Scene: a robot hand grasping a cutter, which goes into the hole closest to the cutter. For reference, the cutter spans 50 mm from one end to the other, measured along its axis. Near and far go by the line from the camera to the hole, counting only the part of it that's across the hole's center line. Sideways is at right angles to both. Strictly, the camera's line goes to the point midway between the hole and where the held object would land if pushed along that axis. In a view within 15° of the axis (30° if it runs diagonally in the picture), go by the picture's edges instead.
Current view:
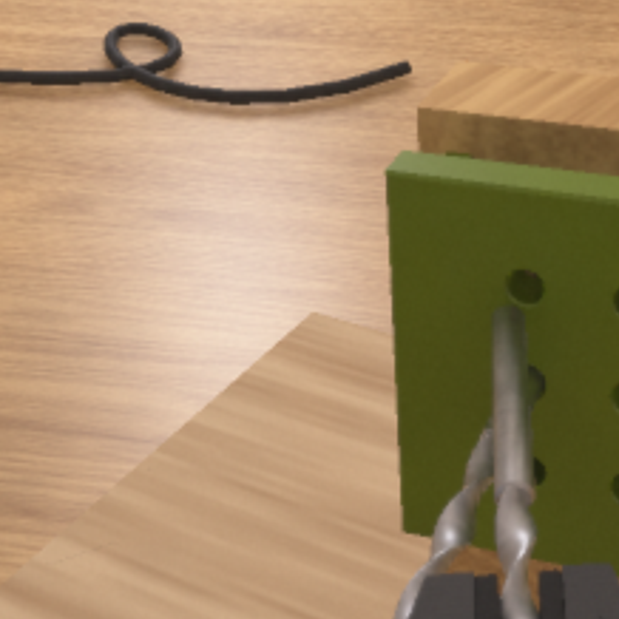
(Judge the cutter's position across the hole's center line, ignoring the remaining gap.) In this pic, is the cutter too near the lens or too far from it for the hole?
Too far
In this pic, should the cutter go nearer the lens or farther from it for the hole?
Nearer
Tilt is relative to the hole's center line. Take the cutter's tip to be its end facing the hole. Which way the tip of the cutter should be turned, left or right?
It should be turned to the right.
